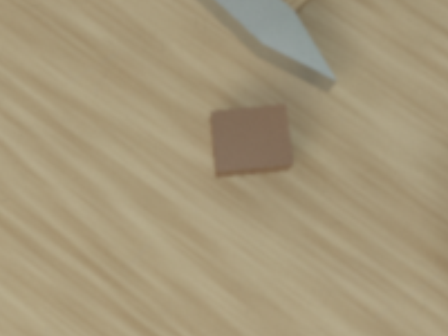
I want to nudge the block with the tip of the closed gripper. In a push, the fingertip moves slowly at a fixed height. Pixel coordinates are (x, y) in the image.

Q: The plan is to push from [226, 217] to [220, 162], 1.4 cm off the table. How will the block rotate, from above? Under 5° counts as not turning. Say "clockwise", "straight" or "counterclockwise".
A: clockwise
